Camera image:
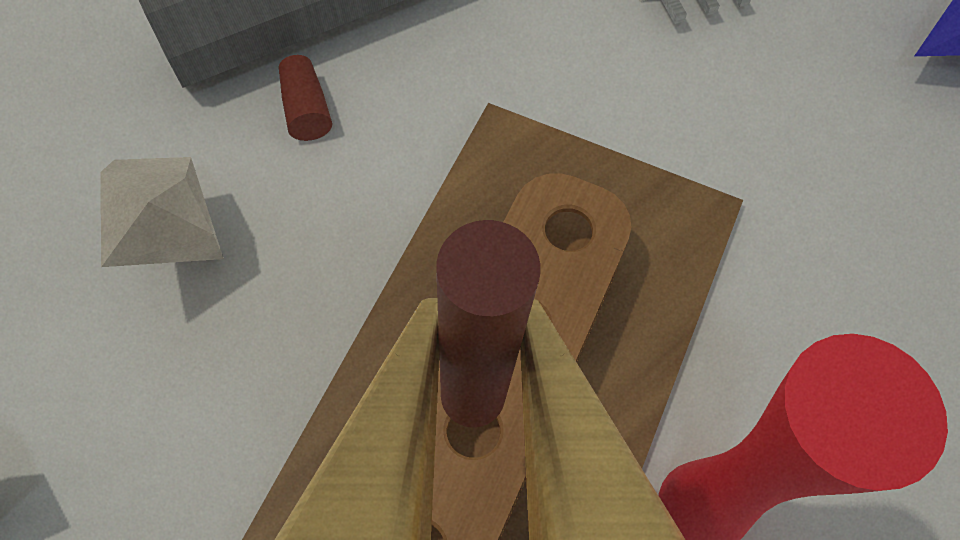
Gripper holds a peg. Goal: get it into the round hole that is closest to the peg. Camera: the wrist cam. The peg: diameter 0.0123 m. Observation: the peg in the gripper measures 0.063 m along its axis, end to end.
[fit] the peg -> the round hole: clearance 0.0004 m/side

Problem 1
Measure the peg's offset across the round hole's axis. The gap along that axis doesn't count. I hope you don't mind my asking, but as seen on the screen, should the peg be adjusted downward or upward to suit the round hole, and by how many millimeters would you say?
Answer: Upward, 3.7 mm
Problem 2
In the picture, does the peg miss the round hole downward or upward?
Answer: It misses downward in the picture.
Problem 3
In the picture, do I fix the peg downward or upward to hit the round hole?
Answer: Fix it upward in the picture.
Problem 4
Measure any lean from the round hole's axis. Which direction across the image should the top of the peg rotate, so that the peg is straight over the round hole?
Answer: Left
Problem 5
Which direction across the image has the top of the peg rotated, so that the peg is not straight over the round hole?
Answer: Right
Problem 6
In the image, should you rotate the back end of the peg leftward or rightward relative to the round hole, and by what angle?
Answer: Leftward, 2°
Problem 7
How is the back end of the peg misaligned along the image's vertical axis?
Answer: Tilted down
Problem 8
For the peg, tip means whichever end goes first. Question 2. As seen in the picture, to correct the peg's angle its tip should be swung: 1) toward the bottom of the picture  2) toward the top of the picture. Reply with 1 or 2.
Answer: 1
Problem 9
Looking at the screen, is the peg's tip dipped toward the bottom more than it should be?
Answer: No
